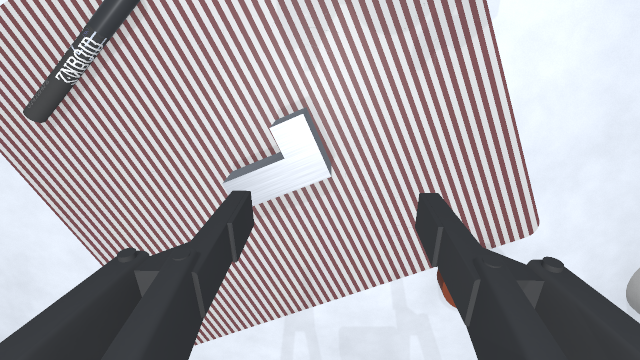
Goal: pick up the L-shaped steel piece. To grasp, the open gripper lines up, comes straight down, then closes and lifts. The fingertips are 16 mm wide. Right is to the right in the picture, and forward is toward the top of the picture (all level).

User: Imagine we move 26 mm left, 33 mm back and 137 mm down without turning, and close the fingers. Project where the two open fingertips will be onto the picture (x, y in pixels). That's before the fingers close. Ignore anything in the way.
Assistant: [264, 165] and [342, 166]

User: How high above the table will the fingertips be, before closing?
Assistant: 10 mm

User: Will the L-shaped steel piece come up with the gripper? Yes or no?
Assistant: No
